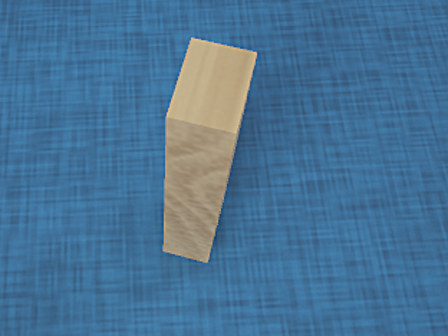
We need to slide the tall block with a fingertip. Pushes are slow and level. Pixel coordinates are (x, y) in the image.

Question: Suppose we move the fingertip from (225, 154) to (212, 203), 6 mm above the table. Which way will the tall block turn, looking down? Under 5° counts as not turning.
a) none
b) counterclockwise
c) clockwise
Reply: c
